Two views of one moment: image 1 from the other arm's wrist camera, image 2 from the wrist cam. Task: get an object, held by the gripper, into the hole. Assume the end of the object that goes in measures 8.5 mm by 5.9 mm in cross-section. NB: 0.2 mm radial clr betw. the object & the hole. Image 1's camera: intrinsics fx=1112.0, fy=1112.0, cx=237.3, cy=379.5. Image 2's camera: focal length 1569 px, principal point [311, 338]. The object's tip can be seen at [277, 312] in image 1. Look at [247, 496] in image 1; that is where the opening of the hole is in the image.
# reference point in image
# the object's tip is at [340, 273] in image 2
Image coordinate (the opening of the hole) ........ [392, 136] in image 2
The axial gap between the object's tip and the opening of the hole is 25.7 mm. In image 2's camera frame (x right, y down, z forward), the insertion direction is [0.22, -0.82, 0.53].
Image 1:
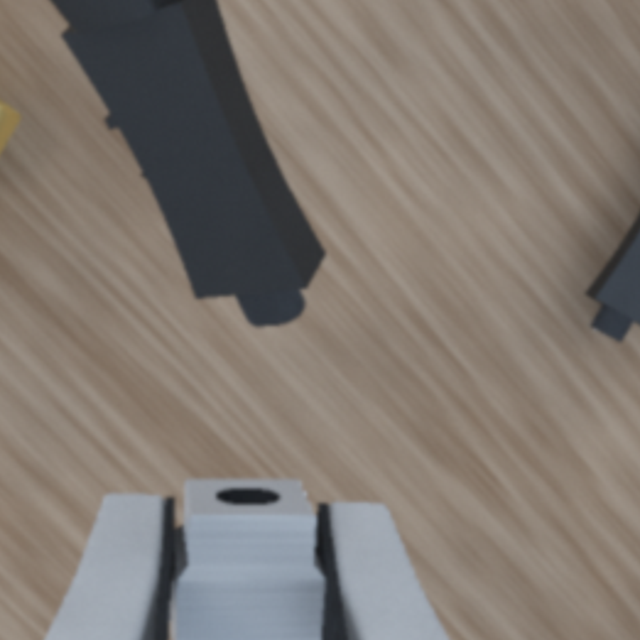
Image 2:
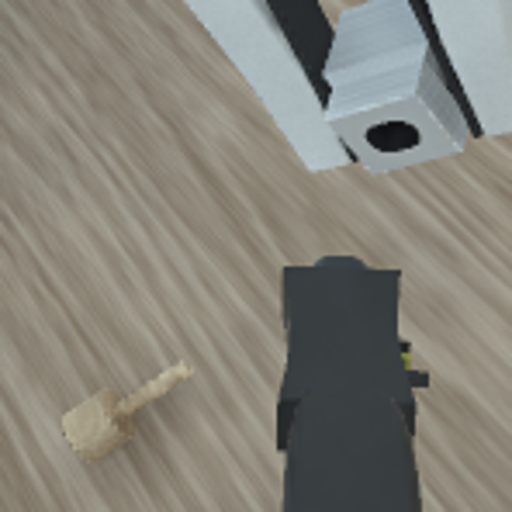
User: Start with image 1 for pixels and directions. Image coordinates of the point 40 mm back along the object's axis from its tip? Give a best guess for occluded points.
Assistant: [145, 31]
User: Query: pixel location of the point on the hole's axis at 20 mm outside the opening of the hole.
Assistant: [253, 354]
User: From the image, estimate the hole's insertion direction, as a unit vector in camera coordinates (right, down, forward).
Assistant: [-0.03, 0.97, 0.26]
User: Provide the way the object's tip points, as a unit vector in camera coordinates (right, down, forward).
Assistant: [0.38, 0.75, 0.55]
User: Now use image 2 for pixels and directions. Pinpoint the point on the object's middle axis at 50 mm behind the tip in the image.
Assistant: [346, 458]
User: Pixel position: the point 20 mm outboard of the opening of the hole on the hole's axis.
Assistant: [366, 240]
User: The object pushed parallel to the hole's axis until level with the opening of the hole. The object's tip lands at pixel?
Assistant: [375, 138]
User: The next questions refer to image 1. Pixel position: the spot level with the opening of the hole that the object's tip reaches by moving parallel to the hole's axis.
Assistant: [268, 497]
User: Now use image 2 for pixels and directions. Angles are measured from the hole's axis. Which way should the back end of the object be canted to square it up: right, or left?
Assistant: It should be canted left.
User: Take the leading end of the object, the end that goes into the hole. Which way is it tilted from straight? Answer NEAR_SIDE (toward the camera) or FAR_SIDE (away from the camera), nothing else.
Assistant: FAR_SIDE
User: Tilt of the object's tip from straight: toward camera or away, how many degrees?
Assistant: Away, 31°
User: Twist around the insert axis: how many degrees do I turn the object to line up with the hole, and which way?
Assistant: 34°, counterclockwise
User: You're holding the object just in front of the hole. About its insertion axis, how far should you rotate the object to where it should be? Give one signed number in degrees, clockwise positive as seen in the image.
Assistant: -34°
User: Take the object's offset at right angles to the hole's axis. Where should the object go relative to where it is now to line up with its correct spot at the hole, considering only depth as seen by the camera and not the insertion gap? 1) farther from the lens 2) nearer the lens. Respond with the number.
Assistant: 2
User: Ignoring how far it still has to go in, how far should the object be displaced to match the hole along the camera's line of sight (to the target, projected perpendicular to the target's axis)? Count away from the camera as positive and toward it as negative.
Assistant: -1.5 mm
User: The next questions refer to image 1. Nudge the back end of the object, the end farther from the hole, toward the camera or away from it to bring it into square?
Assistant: Away from it
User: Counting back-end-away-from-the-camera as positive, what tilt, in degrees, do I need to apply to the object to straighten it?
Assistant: 22 degrees
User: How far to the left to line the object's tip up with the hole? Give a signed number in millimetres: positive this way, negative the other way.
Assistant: 2.8
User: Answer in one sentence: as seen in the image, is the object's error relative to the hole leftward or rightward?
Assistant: Its error is rightward.
